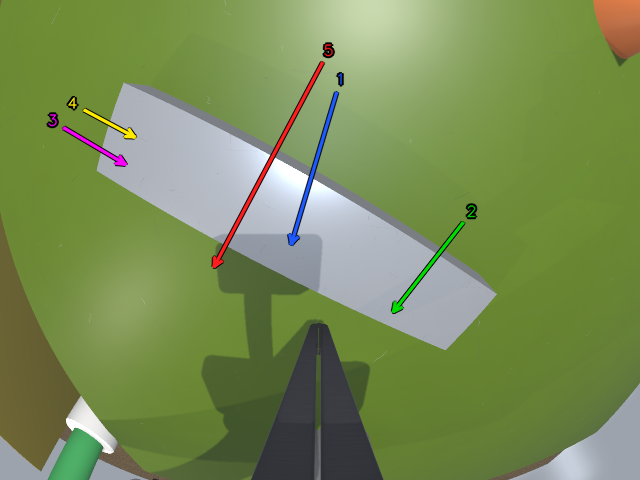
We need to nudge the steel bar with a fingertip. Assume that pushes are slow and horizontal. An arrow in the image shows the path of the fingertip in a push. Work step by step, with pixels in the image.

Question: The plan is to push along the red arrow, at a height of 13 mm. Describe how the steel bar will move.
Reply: Center of mass: [306, 225]
Path: [322, 62] to [214, 266]
Looking along the push, its line passes 30 mm right of the center of mass.
Pushing on the right turns it counterclockwise.
Answer: It slides, and turns counterclockwise by about 35° (seen from above).
